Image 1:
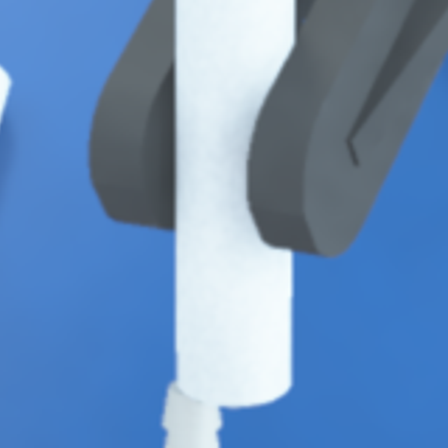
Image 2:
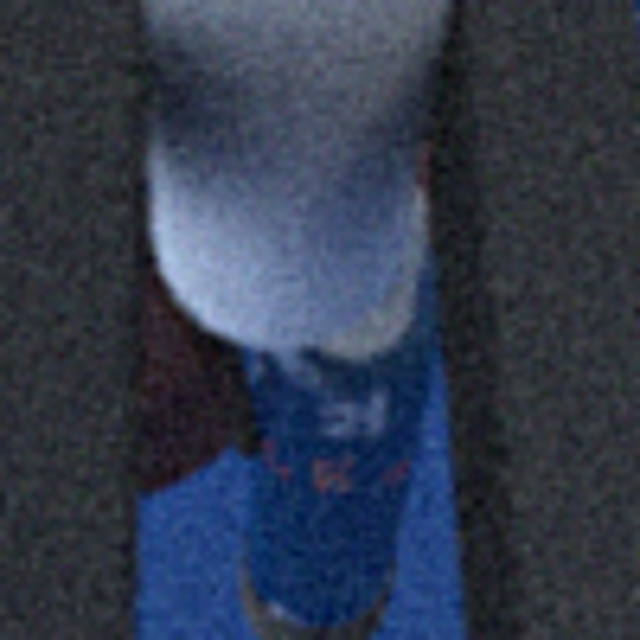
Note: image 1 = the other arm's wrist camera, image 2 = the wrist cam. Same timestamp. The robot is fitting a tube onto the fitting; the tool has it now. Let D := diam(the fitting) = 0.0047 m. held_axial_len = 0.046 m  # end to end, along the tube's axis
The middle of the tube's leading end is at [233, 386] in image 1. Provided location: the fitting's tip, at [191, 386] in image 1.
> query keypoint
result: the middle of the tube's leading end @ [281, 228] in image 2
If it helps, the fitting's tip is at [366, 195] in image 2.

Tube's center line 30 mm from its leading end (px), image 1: [234, 16]
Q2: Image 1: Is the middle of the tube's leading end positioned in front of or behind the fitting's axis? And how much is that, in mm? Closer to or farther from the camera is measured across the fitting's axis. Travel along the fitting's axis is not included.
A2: In front, 0.3 mm
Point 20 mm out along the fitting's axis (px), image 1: [191, 144]
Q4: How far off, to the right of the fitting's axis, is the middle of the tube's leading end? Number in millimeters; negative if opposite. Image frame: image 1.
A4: +3.3
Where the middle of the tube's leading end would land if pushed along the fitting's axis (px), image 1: [233, 388]
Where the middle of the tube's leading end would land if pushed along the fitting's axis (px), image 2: [281, 230]
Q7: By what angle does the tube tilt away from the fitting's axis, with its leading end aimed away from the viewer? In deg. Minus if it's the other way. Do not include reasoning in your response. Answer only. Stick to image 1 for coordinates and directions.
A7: 0.0
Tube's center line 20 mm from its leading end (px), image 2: [292, 31]
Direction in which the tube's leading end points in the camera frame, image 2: [0.00, 0.35, 0.94]
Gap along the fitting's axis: 0.1 mm
